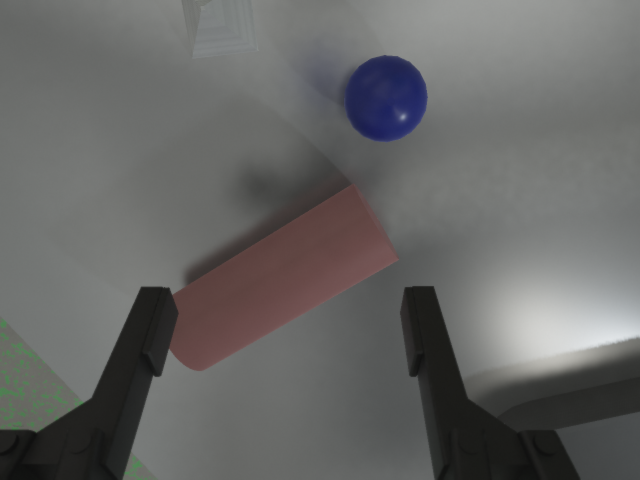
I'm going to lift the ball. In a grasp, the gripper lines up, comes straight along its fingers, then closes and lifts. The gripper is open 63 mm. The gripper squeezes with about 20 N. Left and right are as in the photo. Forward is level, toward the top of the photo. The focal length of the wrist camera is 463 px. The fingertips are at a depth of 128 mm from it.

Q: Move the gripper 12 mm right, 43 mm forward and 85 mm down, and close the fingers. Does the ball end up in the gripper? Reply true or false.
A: false
